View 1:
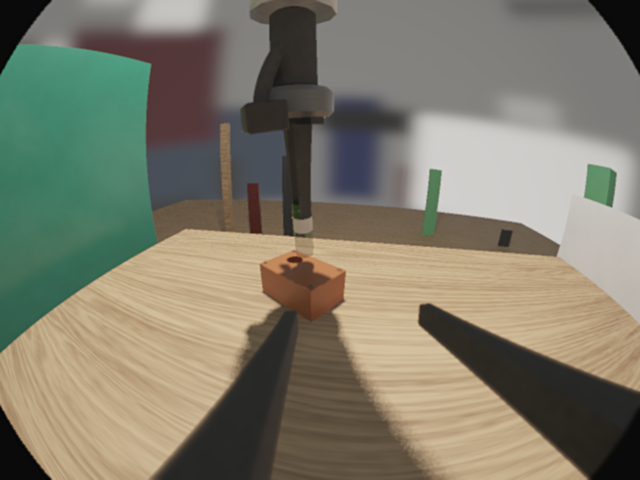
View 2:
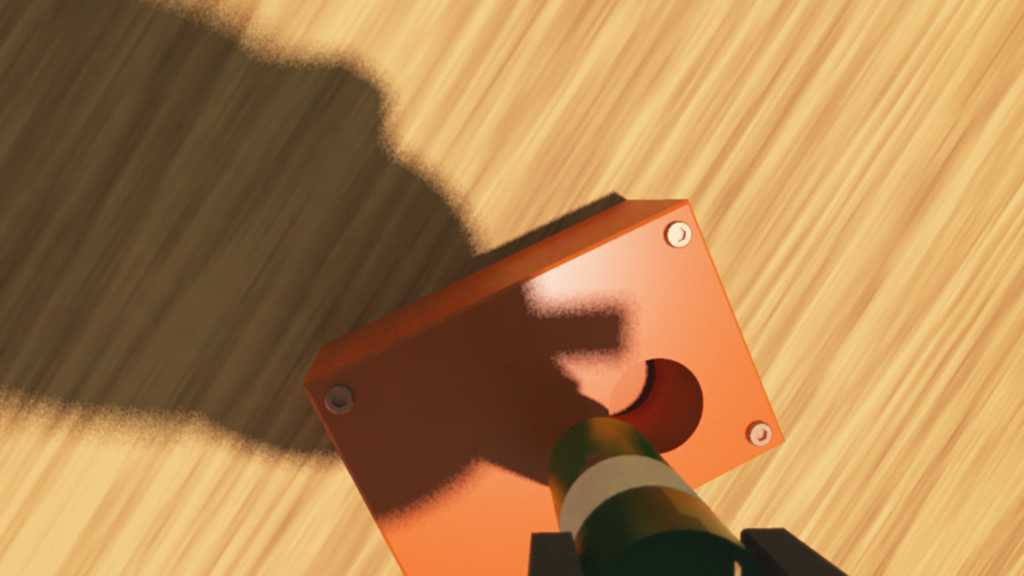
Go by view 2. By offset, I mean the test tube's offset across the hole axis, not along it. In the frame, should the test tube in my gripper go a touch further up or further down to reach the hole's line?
up
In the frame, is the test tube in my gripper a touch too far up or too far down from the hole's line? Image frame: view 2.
down
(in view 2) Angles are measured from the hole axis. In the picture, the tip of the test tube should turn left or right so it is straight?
left
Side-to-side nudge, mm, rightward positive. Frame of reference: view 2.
16.3 mm
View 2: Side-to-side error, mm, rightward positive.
-16.3 mm
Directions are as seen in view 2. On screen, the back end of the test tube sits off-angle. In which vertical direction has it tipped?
Up
